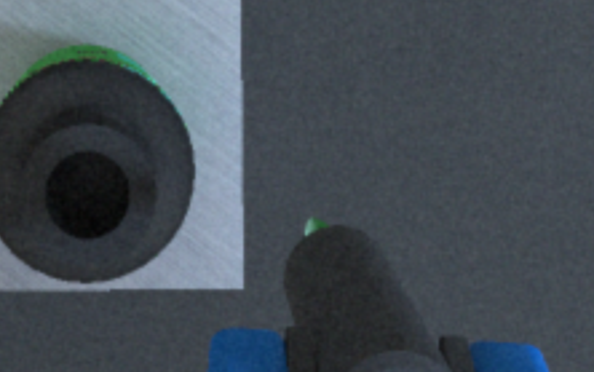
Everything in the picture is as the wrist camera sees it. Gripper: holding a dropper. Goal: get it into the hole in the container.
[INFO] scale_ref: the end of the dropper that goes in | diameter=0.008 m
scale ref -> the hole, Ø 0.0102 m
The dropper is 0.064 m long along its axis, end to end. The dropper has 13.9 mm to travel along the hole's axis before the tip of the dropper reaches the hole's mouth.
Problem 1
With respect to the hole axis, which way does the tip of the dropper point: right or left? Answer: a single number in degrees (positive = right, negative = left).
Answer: +1
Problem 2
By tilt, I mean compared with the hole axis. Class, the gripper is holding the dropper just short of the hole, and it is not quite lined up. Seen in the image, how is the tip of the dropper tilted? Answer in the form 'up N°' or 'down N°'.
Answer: up 6°
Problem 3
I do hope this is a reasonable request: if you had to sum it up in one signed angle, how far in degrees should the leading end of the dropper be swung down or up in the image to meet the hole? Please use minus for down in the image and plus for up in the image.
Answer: -6°
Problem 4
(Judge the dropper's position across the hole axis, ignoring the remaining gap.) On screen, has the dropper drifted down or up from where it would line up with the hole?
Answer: Down
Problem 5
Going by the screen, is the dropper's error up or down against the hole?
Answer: The error is down on the screen.
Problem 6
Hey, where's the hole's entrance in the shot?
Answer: (87, 195)
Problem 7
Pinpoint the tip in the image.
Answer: (314, 225)
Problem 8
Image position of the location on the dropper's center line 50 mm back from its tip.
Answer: (376, 368)
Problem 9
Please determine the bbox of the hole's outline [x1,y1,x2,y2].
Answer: [44, 151, 129, 239]
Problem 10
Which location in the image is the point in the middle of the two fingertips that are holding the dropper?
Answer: (371, 364)
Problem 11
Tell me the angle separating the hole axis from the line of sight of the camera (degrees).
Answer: 6°
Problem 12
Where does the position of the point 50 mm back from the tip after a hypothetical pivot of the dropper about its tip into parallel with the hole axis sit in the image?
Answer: (390, 300)
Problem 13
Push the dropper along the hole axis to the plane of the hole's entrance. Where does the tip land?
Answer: (299, 210)
